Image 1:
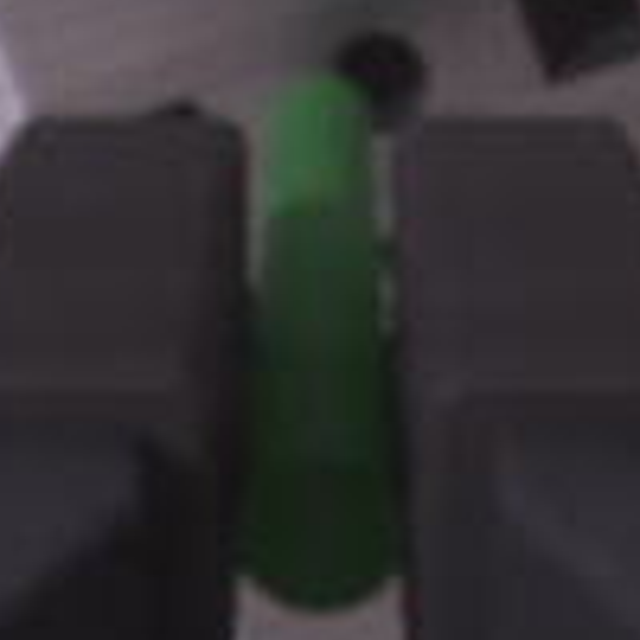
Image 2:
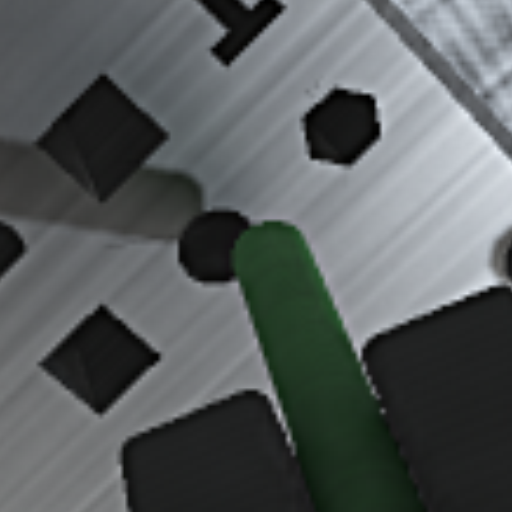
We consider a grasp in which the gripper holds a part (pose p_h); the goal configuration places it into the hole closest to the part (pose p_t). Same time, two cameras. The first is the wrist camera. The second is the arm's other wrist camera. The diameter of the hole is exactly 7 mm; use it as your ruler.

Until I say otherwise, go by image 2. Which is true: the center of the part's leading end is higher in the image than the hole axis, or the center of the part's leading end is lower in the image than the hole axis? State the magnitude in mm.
1.8 mm higher

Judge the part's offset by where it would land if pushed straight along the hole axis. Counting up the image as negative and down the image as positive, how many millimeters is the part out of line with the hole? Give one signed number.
-1.8 mm
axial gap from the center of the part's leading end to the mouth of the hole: 6.7 mm

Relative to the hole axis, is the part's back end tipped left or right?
left

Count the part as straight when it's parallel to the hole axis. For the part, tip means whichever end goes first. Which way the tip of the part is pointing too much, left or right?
It points too much to the right.
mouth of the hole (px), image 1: (378, 83)
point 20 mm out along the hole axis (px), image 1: (357, 202)
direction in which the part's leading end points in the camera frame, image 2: [-0.04, -0.52, 0.85]
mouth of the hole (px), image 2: (217, 247)
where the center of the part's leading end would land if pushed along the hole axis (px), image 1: (329, 88)
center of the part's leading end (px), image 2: (270, 256)
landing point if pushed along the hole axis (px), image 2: (250, 226)
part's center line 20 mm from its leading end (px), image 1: (320, 259)

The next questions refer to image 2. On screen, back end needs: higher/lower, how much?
Higher, 2.4°
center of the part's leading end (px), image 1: (320, 122)
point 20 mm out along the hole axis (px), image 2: (276, 348)
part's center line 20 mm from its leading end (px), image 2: (316, 375)

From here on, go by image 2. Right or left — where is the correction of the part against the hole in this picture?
Left

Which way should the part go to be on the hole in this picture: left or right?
left
